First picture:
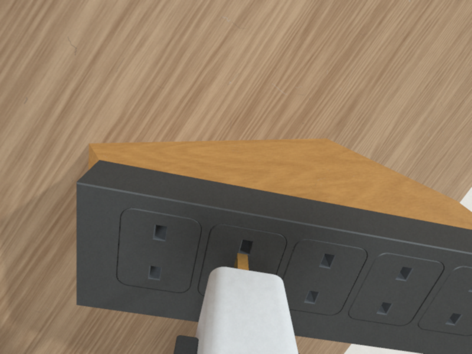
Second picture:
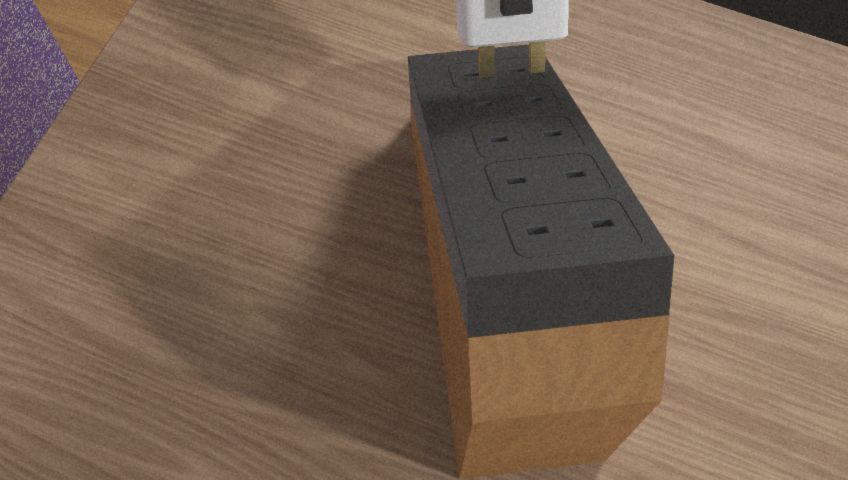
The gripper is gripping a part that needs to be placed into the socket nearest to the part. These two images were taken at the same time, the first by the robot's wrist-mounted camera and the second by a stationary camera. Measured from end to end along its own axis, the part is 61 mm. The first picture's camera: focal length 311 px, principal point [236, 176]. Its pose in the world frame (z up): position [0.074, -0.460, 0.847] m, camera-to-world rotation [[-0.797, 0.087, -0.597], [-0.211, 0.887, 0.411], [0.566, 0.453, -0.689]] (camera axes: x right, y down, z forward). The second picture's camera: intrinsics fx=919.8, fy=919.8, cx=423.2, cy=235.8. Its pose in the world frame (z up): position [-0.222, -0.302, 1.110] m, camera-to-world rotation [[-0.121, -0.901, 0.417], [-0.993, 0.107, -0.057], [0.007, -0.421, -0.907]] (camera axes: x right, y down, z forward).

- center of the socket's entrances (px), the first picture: [240, 267]
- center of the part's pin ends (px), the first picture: [234, 280]
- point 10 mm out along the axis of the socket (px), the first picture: [241, 283]
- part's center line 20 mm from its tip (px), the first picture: [235, 321]
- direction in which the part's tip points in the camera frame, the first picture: [-0.02, -0.42, 0.91]
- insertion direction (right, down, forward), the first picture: [-0.01, -0.42, 0.91]
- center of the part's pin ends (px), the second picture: [511, 74]
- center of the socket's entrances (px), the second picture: [508, 101]
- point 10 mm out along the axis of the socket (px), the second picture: [508, 79]
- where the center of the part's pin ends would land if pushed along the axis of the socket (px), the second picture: [512, 98]
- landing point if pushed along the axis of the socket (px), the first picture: [234, 262]
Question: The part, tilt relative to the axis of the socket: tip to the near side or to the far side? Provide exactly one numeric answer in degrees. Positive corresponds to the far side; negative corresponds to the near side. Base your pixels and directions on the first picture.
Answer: 0
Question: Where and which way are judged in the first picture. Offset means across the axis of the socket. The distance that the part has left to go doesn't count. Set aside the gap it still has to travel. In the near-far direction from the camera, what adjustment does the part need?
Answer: Move it farther from the camera.
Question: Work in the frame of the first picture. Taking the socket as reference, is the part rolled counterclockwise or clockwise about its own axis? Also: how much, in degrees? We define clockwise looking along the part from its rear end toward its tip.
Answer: 0°
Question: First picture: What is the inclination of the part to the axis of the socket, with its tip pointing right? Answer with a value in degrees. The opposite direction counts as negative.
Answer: 0
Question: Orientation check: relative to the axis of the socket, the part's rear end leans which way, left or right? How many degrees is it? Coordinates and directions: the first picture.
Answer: 0°
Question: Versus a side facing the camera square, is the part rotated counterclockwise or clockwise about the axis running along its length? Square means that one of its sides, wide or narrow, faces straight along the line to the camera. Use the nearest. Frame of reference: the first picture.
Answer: clockwise
